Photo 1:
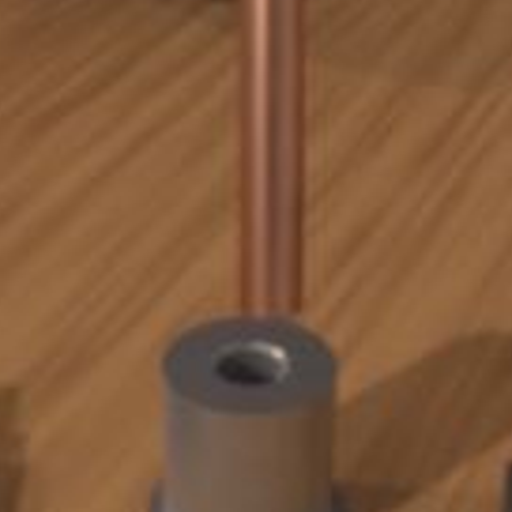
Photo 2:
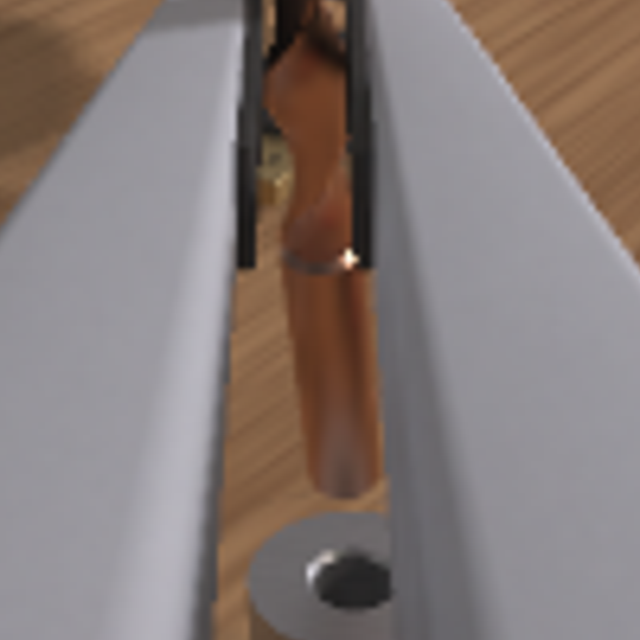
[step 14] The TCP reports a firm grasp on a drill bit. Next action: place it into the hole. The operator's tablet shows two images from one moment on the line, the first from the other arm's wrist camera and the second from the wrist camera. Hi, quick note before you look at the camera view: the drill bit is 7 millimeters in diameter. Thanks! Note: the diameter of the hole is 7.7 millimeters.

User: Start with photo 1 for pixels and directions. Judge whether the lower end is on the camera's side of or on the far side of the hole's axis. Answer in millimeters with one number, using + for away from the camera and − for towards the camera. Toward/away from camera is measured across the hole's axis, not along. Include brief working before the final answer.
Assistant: Photo 1: lower end at [270, 315], hole at [249, 363]
Photo 2: lower end at [345, 472], hole at [353, 579]
Let g be the gap along the axis, d the offset away from photo 1's camera, and s the offset to the right in photo 1
s ≈ 2.3 mm
In photo 1 it looks 5.3 mm out along the axis: 0.83 g + 0.55 d = 5.3
In photo 2 it looks 10.3 mm out along the axis: 0.72 g - 0.67 d + 0.16 s = 10.3
Solving: g = 9.5 mm, d = -4.7 mm
Answer: -4.7
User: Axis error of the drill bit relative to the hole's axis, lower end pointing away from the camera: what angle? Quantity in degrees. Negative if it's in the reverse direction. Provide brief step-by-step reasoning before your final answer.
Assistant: If it were straight, the drill bit would be seen about 58° from end-on
It's seen about 76° from end-on
Its top leans 76 - 58 = 18° away from the camera, so its lower end points towards the camera
Answer: -18
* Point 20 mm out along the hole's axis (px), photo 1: [251, 209]
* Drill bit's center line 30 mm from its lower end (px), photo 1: [272, 40]
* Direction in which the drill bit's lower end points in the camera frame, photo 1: [0.01, 0.98, 0.19]
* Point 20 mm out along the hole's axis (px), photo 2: [358, 420]
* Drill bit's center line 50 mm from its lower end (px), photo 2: [308, 123]
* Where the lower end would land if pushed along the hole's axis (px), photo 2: [343, 544]
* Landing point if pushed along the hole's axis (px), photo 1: [269, 386]
